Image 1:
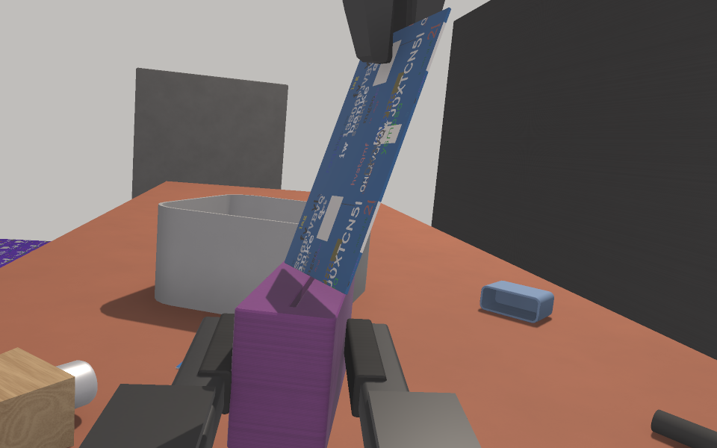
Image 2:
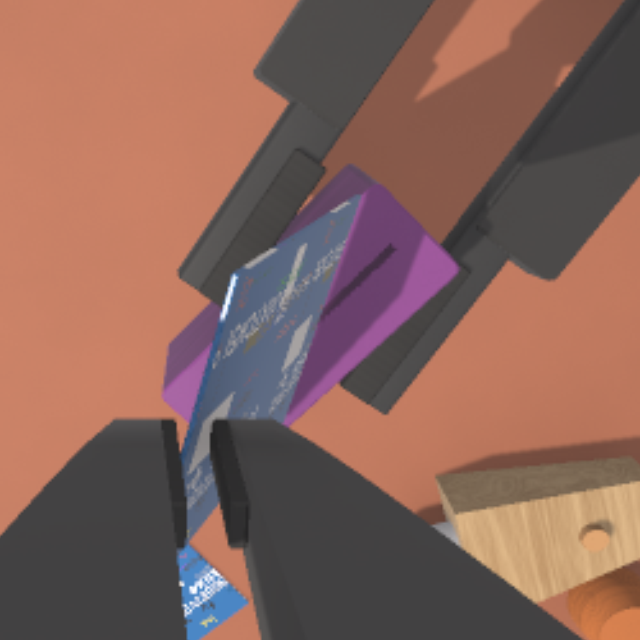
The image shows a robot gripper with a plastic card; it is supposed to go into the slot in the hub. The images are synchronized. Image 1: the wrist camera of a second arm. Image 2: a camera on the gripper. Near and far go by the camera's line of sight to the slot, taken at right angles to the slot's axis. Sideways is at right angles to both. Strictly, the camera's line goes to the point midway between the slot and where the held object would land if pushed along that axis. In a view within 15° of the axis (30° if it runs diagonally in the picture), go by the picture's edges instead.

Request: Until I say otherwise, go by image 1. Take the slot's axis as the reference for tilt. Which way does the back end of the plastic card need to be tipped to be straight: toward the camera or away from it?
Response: The back end needs to be tipped toward the camera.
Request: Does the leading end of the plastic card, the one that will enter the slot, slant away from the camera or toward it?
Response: toward
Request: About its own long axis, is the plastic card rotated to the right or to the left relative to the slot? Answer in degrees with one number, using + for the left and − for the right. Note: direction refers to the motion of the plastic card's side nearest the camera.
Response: -29
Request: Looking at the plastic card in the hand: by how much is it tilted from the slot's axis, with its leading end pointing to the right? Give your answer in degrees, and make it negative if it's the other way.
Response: -16
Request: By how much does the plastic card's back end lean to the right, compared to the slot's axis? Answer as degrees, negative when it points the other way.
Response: +16
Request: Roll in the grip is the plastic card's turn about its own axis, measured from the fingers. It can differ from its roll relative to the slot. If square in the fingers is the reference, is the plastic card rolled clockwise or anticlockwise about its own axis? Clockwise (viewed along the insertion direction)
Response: clockwise
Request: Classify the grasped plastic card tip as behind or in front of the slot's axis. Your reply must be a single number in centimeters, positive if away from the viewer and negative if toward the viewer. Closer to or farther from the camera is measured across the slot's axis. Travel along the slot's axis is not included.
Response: -0.7
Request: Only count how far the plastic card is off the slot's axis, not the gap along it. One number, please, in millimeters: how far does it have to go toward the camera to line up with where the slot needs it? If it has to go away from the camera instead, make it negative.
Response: -7 mm
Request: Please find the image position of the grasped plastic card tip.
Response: (311, 276)
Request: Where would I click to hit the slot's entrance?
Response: (308, 282)
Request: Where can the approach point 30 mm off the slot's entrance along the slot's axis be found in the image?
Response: (315, 192)
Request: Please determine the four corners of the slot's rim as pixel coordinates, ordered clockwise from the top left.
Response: (317, 265), (322, 265), (295, 306), (289, 305)
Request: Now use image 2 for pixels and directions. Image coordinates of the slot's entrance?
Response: (300, 335)
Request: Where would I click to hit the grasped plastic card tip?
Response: (319, 313)
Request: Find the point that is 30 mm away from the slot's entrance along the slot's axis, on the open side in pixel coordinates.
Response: (315, 376)
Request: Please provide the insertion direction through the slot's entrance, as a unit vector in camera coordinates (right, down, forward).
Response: [0.08, -0.39, 0.92]
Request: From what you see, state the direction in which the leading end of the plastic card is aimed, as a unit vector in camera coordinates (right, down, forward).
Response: [0.40, -0.35, 0.84]
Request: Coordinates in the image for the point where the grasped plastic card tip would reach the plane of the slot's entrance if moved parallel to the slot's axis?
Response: (317, 309)
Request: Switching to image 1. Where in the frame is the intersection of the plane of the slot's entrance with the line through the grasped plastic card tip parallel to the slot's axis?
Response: (310, 288)
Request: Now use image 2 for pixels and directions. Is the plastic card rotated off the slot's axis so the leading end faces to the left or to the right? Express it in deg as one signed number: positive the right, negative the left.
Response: +17
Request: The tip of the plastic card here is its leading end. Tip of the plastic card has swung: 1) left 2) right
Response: 2
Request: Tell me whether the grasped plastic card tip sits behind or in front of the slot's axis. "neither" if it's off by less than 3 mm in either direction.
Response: in front
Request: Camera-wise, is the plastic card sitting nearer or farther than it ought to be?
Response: nearer
